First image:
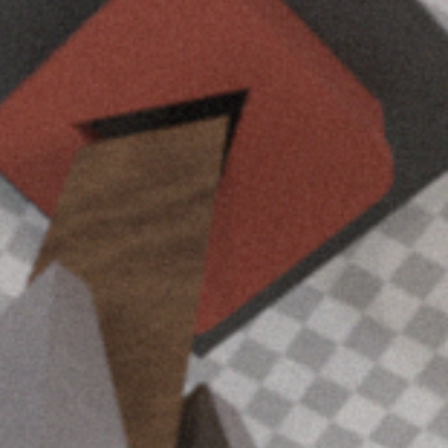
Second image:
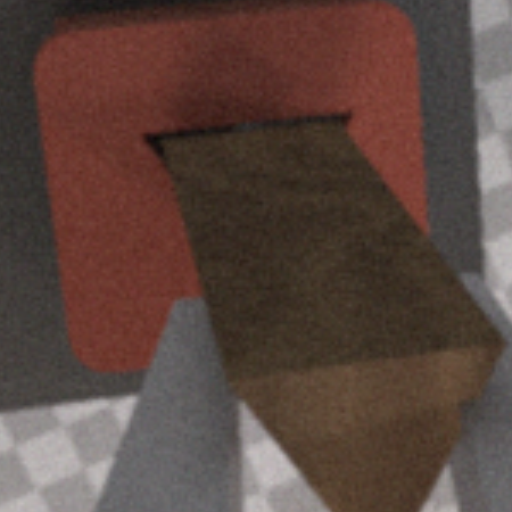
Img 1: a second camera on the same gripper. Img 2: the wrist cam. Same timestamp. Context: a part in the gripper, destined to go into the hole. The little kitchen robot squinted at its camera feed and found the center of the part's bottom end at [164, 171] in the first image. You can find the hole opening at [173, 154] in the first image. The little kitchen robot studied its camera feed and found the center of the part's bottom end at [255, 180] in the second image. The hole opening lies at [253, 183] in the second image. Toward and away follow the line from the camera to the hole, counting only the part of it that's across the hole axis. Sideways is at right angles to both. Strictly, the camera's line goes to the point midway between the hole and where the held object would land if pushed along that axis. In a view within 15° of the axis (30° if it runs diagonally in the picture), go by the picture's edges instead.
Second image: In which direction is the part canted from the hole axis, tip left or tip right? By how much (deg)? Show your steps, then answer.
Tip at [255, 180]
50 mm back along its center line: [302, 281]
If it were straight, that would be at [301, 277]
The difference has a component of 0.3 px left
At about 8.07 px/mm, that's 0.3 / 8.07 = 0.0 mm
Its rear end leans asin(0.0 / 50) = 0° that way
So: 0°
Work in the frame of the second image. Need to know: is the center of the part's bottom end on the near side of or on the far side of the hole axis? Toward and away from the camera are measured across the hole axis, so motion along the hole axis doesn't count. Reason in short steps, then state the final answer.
The second image: tip at [255, 180], hole at [253, 183]
The first image: tip at [164, 171], hole at [173, 154]
Let g be the gap along the axis, d the offset away from the second image's camera, and s the offset to the right in the second image
s ≈ 0.4 mm
In the second image it looks -0.3 mm out along the axis: 0.27 g + 0.96 d = -0.3
In the first image it looks 3.2 mm out along the axis: 0.43 g - 0.88 d - 0.22 s = 3.2
Solving: g = 4.4 mm, d = -1.6 mm
So: near side
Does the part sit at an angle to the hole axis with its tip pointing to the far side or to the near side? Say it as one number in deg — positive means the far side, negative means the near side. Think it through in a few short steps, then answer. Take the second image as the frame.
If it were straight, the part would be seen about 15° from end-on
It's seen about 16° from end-on
Its rear end leans 16 - 15 = 1° to the far side, so its tip points to the near side
So: -1
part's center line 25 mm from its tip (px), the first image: [148, 235]
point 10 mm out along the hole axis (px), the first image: [167, 178]
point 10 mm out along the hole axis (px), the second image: [261, 199]
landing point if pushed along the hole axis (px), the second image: [252, 173]
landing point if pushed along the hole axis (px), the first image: [167, 160]
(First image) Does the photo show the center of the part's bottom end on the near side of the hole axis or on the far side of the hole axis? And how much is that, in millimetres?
1.4 mm to the far side
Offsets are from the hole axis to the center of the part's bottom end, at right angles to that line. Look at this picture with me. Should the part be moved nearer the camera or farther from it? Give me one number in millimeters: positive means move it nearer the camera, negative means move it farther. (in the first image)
+1.4 mm
